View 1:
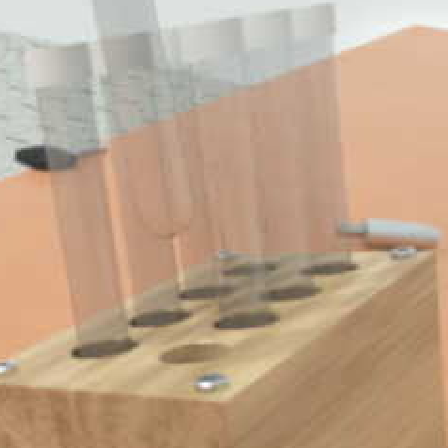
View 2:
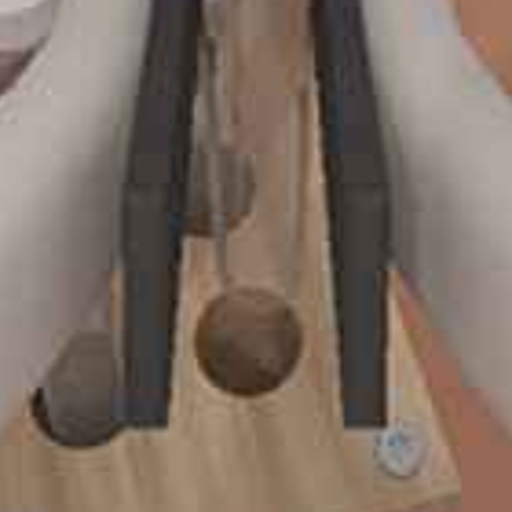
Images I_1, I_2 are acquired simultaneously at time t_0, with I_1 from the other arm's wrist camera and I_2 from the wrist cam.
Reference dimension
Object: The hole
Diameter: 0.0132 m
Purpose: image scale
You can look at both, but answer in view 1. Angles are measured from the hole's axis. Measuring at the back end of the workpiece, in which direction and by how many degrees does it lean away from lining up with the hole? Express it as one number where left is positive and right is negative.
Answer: +4.0°

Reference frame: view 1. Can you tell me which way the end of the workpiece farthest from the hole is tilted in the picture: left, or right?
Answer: Left

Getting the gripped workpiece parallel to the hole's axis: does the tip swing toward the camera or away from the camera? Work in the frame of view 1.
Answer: Toward

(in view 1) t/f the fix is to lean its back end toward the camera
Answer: false

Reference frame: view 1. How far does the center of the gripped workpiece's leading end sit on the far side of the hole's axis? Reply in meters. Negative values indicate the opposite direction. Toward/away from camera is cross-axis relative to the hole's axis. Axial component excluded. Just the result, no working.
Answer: -0.0033

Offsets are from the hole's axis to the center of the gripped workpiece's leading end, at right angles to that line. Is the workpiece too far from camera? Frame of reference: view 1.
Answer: No
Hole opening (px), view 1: (194, 351)
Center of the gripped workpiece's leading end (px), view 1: (171, 236)
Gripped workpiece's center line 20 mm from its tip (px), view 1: (147, 121)
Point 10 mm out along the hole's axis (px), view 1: (187, 299)
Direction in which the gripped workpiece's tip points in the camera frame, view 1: [0.22, 0.91, 0.34]
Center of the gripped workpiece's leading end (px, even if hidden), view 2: (261, 278)
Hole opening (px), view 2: (247, 338)
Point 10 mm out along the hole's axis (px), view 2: (246, 301)
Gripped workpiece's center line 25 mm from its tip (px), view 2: (259, 183)
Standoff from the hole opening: 0.0223 m
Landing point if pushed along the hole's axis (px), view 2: (261, 364)
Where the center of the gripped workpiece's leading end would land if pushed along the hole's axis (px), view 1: (188, 357)

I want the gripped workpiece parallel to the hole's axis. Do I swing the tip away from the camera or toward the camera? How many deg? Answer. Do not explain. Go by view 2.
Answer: 5.0° toward
